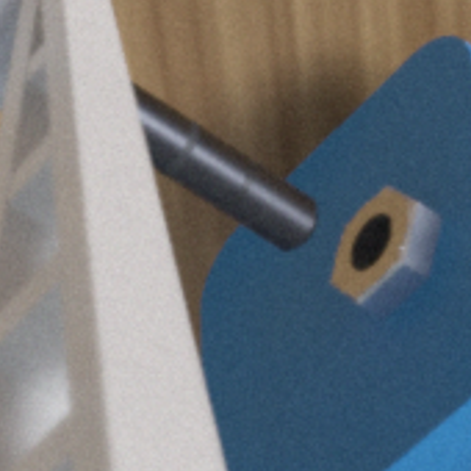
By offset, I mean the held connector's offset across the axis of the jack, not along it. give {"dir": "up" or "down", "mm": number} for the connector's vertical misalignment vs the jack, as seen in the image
{"dir": "down", "mm": 3}
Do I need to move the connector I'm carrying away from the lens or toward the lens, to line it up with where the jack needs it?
I need to move it away from the lens.
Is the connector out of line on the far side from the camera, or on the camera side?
On the camera side, 2 mm.
